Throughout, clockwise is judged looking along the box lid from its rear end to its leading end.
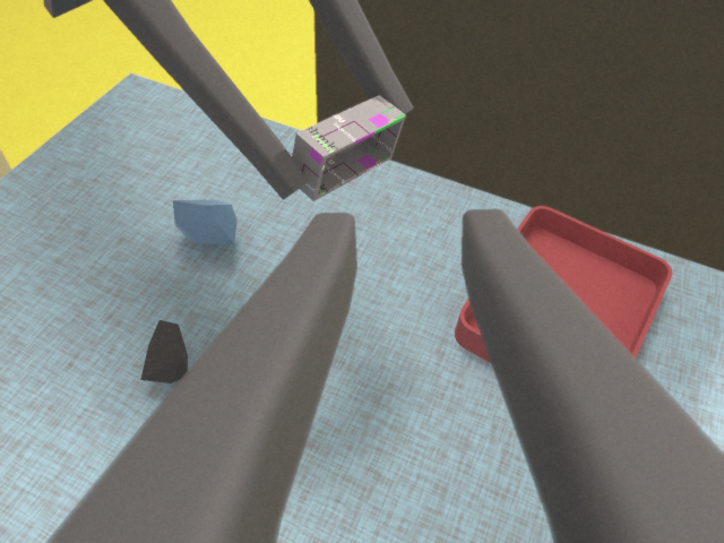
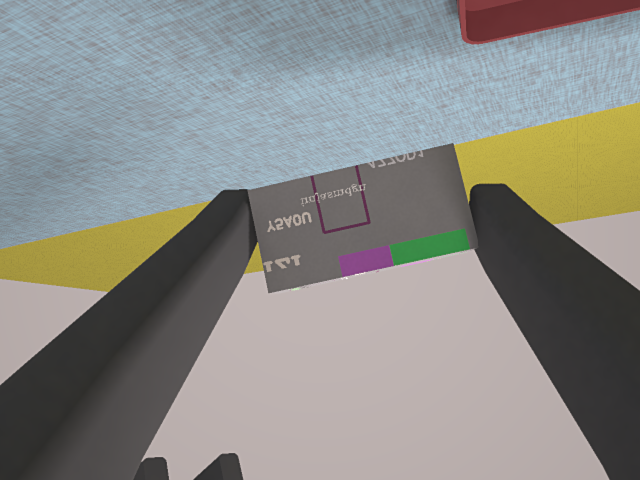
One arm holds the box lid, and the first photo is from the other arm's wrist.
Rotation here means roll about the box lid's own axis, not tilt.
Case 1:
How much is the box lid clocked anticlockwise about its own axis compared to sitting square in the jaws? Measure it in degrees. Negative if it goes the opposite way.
+12
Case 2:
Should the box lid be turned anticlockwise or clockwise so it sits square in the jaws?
Clockwise
